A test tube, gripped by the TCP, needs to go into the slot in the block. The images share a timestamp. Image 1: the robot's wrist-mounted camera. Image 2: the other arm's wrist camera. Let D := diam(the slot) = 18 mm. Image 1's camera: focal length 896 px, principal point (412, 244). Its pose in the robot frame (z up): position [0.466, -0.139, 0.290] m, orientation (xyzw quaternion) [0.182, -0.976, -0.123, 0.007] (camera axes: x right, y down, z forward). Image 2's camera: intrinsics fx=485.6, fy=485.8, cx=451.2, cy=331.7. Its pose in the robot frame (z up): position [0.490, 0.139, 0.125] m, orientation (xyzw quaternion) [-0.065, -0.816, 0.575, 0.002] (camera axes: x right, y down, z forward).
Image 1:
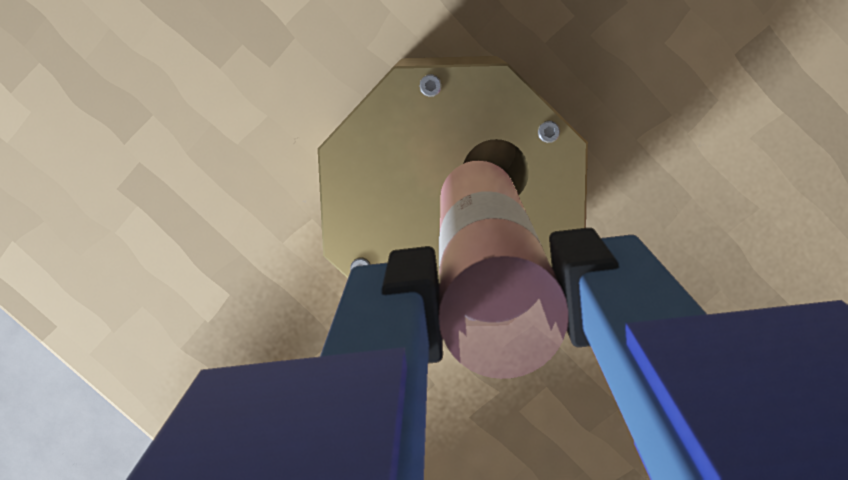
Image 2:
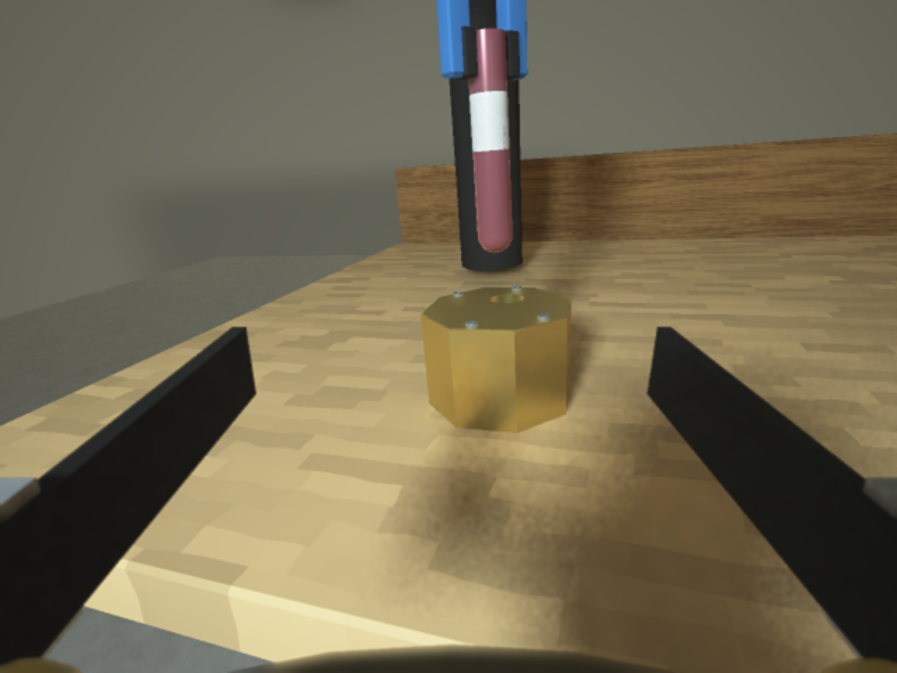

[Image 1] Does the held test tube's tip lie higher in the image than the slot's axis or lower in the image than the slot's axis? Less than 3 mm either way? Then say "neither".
neither

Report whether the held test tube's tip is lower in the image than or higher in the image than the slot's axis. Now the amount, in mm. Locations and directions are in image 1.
Lower, 0.4 mm

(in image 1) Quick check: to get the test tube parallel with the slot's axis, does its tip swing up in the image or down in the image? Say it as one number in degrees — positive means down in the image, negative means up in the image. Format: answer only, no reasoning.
-1
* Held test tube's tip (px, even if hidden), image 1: (476, 191)
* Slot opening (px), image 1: (495, 172)
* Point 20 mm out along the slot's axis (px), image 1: (500, 185)
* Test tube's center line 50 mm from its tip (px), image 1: (486, 238)
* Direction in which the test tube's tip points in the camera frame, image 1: [0.03, -0.23, 0.97]
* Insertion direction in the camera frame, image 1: [0.03, -0.24, 0.97]
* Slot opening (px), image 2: (506, 298)
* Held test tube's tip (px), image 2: (495, 252)
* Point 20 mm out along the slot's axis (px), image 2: (505, 261)
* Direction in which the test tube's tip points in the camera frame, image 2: [0.08, 0.94, 0.33]
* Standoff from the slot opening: 25.9 mm
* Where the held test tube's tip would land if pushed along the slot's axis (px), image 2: (497, 300)
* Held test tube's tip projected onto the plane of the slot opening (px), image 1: (473, 173)

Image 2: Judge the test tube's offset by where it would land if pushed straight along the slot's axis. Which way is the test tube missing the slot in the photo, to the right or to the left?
It's missing it to the left.

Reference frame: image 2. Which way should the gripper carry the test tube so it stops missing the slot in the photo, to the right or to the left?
It should carry it to the right.
